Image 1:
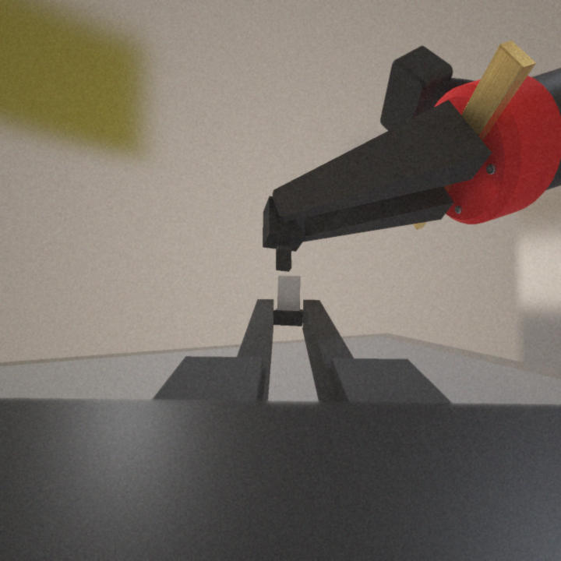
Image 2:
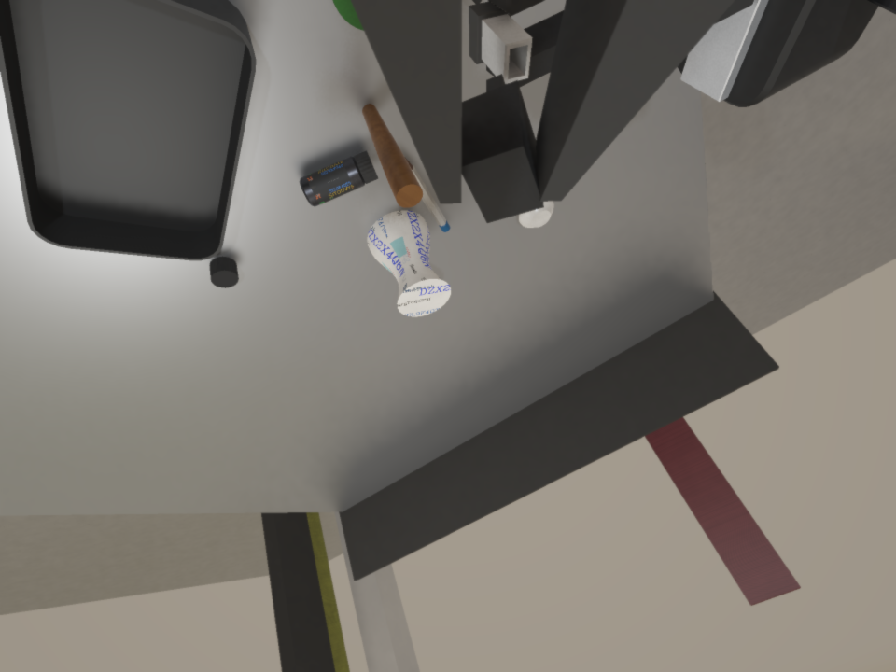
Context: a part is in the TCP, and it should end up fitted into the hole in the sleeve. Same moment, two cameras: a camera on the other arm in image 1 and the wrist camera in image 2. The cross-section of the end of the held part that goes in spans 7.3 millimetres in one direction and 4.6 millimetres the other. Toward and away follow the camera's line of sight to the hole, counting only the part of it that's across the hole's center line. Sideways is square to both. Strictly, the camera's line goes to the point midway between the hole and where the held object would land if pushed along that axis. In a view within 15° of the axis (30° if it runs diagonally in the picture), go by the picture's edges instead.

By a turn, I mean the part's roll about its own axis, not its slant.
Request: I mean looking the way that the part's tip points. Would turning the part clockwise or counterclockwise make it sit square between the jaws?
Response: clockwise
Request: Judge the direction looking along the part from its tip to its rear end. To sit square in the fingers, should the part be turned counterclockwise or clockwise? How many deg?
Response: 22° counterclockwise
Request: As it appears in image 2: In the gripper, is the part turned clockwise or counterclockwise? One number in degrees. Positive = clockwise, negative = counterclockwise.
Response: -22
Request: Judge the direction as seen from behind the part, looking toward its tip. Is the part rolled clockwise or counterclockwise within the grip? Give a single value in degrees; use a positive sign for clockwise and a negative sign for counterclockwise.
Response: -22
